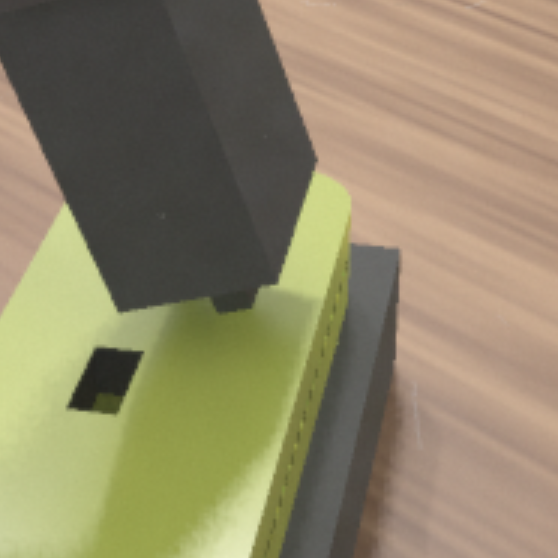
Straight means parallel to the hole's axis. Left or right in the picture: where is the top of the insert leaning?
Left

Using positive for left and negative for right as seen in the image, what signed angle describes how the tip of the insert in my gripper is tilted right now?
-18.9°

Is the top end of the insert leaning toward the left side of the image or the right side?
Left side

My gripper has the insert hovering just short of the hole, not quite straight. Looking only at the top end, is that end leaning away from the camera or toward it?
Away from the camera.

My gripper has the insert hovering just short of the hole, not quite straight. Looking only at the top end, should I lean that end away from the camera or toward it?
Toward the camera.

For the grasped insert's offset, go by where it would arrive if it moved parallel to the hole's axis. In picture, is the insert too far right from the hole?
Yes

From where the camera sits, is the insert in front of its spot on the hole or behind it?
behind

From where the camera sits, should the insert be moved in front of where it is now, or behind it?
in front
